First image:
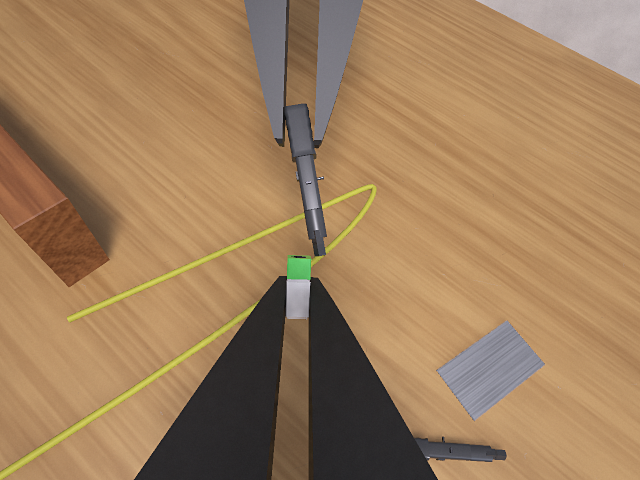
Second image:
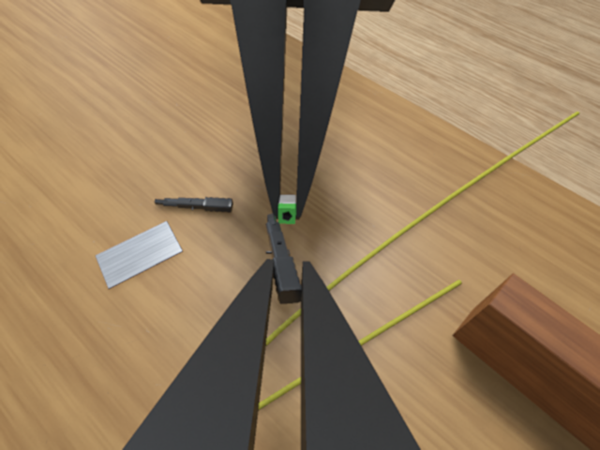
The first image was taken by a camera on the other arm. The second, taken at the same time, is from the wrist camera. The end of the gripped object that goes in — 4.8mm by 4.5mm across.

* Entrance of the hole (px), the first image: [299, 257]
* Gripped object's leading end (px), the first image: [320, 255]
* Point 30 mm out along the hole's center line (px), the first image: [302, 179]
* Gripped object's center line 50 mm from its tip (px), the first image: [300, 133]
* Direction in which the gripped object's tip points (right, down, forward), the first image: [0.17, 0.98, -0.09]
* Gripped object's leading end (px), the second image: [270, 216]
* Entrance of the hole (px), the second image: [286, 216]
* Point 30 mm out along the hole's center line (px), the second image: [284, 239]
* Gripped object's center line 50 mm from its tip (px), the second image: [286, 279]
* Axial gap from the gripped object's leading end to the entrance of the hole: 0.7 mm
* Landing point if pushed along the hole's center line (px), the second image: [270, 216]
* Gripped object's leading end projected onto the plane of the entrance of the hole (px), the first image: [320, 257]
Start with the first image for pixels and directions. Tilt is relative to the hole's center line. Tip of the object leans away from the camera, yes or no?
No
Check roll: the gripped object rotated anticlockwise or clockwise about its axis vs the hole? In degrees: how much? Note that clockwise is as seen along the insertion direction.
Can't tell exactly from this view: somewhere between 24° clockwise and 4° anticlockwise. I'd look again from closer, or from another side.
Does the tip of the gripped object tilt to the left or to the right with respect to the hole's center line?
Right
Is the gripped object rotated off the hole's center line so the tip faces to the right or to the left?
Right
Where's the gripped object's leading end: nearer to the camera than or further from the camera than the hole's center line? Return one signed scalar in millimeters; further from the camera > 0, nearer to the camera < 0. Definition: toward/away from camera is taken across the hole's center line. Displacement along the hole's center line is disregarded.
0.7
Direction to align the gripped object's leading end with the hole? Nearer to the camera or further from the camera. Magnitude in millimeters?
Nearer, 0.7 mm
